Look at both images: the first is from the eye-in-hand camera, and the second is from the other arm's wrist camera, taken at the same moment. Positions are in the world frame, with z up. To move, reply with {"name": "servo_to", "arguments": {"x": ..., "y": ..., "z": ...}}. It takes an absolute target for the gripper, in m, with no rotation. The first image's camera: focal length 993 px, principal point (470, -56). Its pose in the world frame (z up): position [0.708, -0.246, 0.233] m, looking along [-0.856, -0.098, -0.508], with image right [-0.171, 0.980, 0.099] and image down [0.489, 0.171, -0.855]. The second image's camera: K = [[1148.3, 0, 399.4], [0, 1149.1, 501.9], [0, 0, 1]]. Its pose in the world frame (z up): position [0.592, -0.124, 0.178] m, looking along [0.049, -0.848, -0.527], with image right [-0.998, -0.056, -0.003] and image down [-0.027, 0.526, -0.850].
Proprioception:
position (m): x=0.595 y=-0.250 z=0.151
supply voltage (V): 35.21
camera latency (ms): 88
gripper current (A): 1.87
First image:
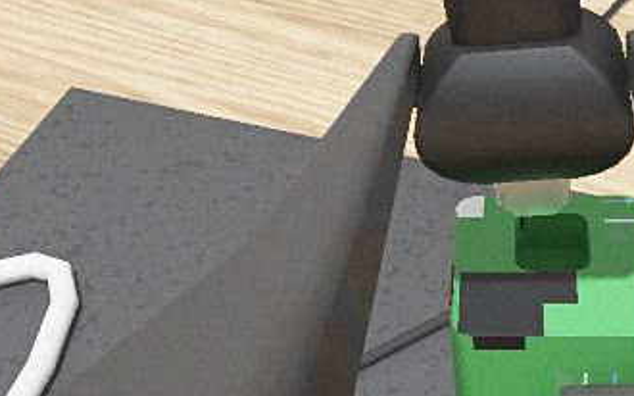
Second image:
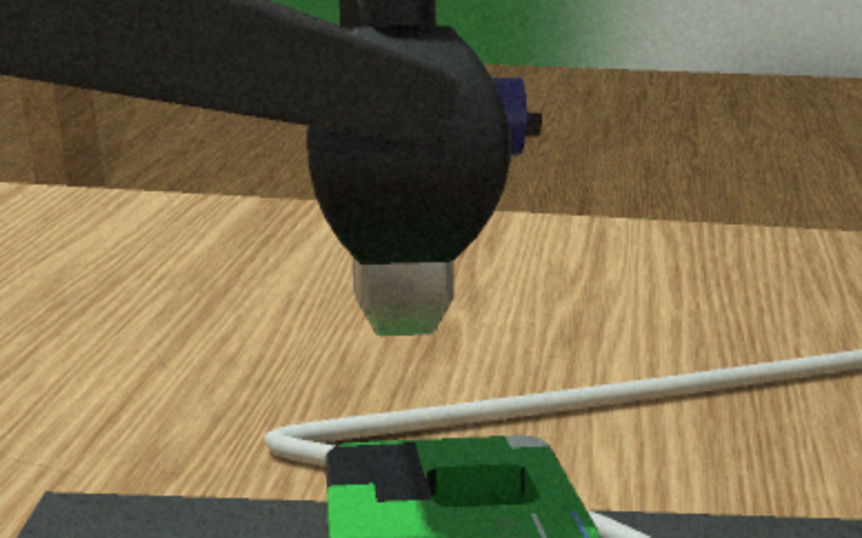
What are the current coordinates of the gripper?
x=0.595 y=-0.250 z=0.151
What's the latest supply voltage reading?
35.21 V
